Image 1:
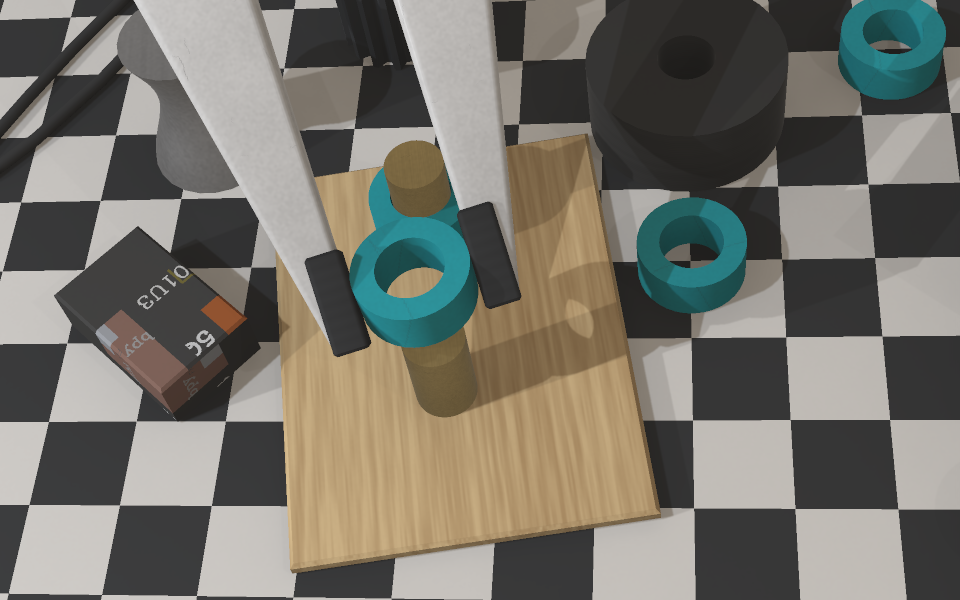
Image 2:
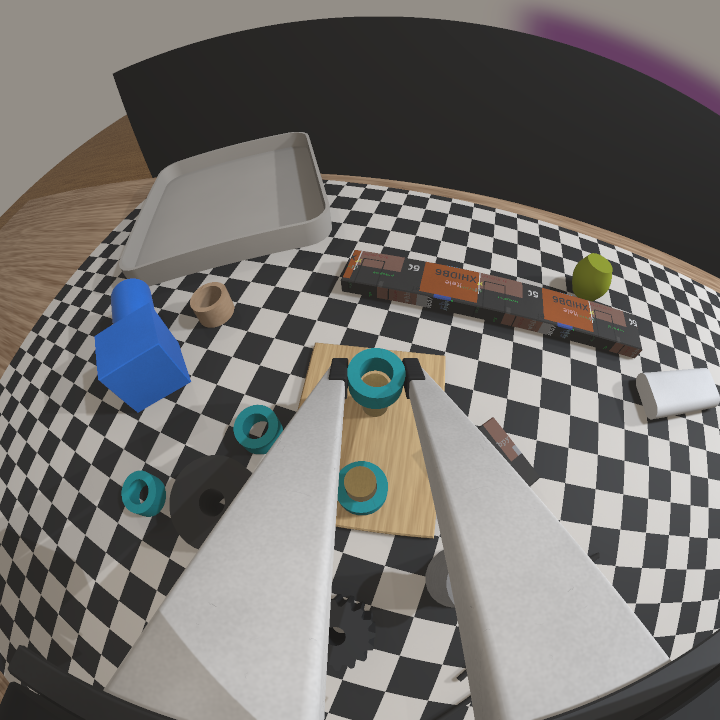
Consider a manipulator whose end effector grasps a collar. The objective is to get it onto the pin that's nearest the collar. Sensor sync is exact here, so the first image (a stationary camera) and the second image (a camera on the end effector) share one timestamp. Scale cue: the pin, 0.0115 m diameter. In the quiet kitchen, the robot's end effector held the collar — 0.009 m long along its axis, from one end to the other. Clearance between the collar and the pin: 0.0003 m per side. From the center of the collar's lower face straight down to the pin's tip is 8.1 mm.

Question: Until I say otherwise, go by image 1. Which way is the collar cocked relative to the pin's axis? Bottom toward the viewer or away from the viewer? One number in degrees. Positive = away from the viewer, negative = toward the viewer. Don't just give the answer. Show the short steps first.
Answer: If it were straight, the collar would be seen about 34° from end-on
It's seen about 34° from end-on
Its upper end leans 34 - 34 = 0°
Answer: 0
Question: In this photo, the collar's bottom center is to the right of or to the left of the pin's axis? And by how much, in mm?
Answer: 0.3 mm left
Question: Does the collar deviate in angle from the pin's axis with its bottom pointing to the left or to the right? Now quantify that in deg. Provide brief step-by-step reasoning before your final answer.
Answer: Bottom at x=419, y=296
10 mm back along its center line: x=408, y=265
If it were straight, that would be at x=411, y=264
The difference has a component of 2.6 px to the left
At about 6.03 px/mm, that's 2.6 / 6.03 = 0.4 mm
Its upper end leans asin(0.4 / 10) = 2° that way, so its bottom points to the right
Answer: 2° right
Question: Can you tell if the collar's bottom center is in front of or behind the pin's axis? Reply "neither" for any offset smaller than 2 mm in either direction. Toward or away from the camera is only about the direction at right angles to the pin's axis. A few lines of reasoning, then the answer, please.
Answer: Image 1: bottom at x=419, y=296, pin at x=432, y=338
Image 2: bottom at x=375, y=384, pin at x=374, y=385
Let g be the gap along the axis, d the offset away from image 1's camera, and s the offset to the right in image 1
s ≈ -0.3 mm
In image 1 it looks 7.5 mm out along the axis: 0.54 g + 0.84 d = 7.5
In image 2 it looks 0.5 mm out along the axis: 0.47 g - 0.88 d + 0.01 s = 0.5
Solving: g = 8.1 mm, d = 3.7 mm
Answer: Behind
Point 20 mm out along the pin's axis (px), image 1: x=415, y=275
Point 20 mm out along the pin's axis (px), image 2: x=374, y=358
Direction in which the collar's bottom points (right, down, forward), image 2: [0.00, 0.53, 0.85]
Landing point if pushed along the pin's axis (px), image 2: x=375, y=394
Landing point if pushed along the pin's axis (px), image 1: x=426, y=321
